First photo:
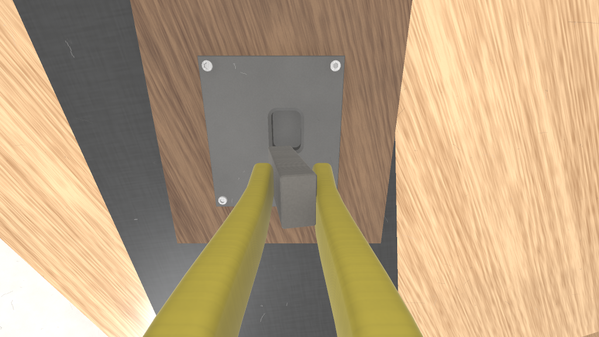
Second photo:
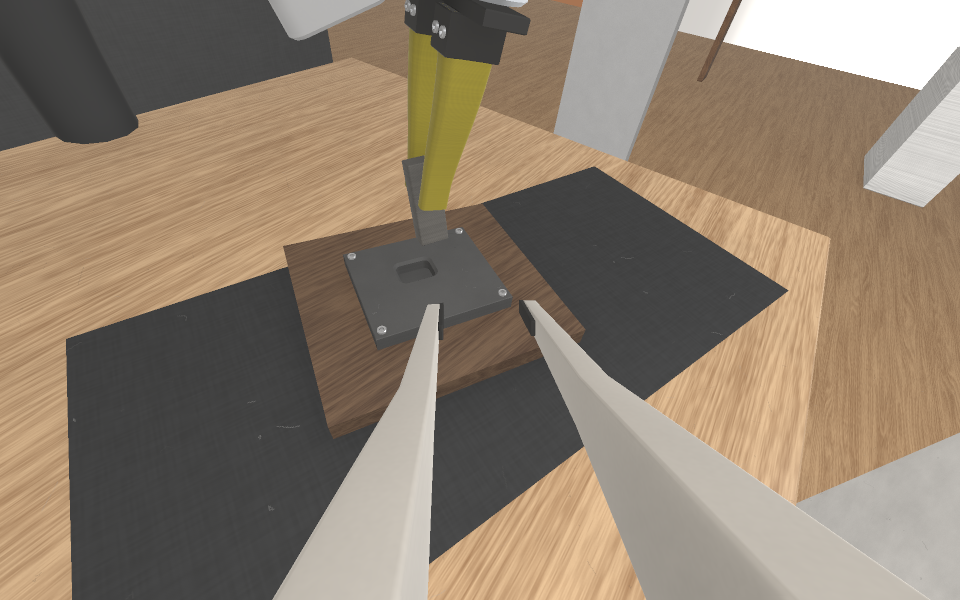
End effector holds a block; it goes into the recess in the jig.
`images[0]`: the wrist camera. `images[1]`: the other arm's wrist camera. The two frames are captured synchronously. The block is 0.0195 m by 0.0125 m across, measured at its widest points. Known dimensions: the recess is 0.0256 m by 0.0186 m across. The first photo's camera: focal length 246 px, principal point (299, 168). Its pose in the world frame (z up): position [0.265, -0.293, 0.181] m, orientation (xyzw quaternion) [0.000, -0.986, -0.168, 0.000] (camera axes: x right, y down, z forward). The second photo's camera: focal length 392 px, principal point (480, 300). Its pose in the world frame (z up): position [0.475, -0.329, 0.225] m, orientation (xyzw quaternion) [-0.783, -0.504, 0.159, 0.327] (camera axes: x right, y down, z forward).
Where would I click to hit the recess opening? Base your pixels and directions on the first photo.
(286, 131)
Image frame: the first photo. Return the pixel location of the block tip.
(280, 163)
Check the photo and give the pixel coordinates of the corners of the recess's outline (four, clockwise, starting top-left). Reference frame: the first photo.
(270, 111), (300, 111), (300, 151), (272, 151)
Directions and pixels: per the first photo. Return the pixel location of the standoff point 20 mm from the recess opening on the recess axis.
(284, 138)
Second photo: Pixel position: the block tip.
(432, 238)
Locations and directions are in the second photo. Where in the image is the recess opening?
(415, 269)
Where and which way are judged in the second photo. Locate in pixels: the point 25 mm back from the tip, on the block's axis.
(426, 204)
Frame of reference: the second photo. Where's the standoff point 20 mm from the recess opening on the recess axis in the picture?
(414, 248)
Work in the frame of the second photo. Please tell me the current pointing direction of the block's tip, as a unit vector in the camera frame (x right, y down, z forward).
[0.06, 0.77, 0.63]
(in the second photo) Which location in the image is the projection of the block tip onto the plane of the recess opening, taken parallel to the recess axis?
(432, 267)
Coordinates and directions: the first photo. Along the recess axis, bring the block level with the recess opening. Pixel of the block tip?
(283, 150)
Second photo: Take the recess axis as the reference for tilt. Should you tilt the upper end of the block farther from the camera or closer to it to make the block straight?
closer
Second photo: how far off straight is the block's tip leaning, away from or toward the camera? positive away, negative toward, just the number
-9°
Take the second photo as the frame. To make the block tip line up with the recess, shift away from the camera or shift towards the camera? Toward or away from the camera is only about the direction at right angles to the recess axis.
towards
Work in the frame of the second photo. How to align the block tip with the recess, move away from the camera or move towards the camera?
towards
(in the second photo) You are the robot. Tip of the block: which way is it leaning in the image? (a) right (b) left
a
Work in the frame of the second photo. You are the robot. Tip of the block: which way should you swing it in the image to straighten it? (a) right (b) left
b
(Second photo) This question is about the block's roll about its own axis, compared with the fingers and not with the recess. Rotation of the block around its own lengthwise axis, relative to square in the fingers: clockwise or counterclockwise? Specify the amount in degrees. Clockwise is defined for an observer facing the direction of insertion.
0 deg
